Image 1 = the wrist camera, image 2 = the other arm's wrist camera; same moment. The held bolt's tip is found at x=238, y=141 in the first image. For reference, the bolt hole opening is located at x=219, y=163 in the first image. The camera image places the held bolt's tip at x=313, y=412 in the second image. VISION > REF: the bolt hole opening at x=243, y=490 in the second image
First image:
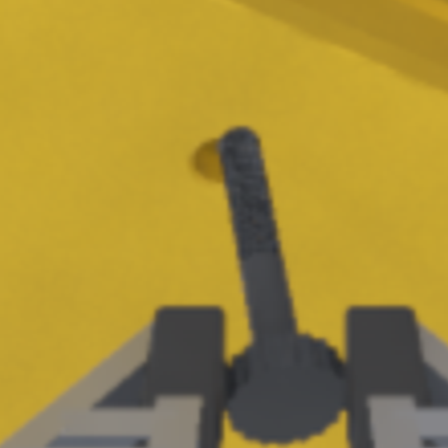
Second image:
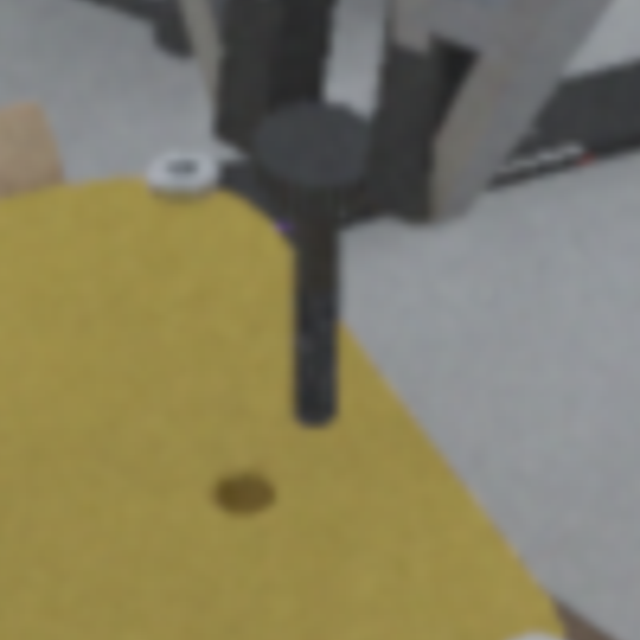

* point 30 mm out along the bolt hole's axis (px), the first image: x=203, y=398
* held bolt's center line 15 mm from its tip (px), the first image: x=261, y=264
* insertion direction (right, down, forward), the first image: [0.00, -0.42, 0.91]
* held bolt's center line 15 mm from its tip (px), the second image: x=316, y=281
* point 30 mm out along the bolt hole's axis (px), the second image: x=224, y=174
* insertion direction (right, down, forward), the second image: [0.01, 0.80, 0.59]
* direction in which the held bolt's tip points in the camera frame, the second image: [-0.04, 0.68, 0.74]
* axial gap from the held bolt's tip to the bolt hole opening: 5.2 mm
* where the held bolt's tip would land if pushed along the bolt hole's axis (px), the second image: x=315, y=462
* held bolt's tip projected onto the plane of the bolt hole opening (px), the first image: x=240, y=108
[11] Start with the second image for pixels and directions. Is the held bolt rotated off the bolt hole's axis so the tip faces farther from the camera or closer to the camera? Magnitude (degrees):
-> 11° farther
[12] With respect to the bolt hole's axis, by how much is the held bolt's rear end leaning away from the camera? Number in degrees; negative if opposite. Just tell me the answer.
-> -11
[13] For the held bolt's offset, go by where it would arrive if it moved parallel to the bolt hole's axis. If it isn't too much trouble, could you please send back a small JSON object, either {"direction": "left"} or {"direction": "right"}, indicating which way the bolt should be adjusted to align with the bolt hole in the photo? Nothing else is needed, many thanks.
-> {"direction": "left"}
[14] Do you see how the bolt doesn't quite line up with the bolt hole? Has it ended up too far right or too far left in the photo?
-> It's ended up too far right.
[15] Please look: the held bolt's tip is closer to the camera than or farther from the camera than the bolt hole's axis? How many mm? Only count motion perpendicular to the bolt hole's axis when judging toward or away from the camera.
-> 3.2 mm farther
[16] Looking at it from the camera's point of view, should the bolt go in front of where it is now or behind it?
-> front
